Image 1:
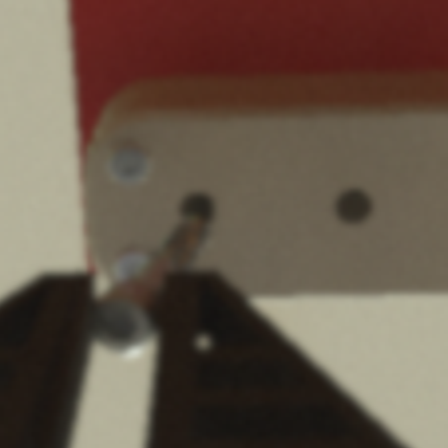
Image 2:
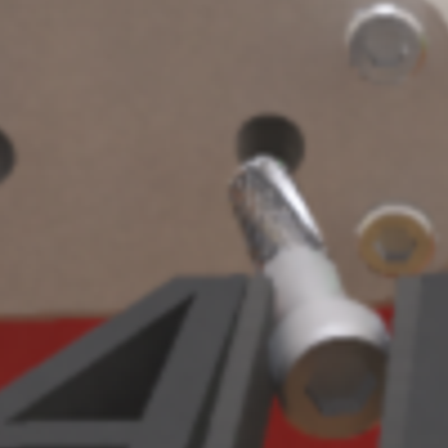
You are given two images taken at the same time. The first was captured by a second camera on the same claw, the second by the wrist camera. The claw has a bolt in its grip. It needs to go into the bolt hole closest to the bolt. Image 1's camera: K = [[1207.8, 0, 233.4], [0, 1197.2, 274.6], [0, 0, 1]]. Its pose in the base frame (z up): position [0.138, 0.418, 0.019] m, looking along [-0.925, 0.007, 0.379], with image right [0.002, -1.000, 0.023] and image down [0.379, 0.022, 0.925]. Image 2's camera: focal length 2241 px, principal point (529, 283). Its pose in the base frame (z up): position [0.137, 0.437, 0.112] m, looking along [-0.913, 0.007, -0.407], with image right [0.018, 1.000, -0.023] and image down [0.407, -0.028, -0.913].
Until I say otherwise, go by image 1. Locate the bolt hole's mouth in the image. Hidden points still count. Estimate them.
(197, 210)
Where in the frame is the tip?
(194, 231)
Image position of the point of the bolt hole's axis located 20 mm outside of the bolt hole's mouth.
(192, 276)
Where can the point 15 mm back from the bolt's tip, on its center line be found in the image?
(154, 282)
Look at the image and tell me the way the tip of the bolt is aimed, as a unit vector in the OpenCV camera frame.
[0.23, -0.36, 0.90]
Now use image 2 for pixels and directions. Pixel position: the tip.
(262, 189)
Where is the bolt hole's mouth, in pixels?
(270, 147)
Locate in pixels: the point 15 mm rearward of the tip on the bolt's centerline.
(304, 294)
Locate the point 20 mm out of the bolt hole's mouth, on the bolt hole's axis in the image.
(236, 280)
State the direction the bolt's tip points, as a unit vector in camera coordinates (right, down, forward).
[-0.25, -0.40, 0.88]
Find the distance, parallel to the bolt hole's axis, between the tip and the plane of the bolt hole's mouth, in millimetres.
7 mm
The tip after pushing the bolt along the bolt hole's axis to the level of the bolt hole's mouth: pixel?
(272, 146)
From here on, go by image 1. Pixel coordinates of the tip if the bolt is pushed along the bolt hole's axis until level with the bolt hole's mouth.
(196, 210)
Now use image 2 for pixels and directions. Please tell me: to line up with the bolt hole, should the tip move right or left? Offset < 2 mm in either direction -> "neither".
neither
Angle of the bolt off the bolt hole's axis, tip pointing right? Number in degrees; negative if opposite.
-13
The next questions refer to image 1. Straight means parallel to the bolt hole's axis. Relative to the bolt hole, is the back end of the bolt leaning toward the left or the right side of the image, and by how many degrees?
Toward the left side, 14 degrees
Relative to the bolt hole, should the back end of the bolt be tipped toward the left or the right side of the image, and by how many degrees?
Toward the right side, 14 degrees
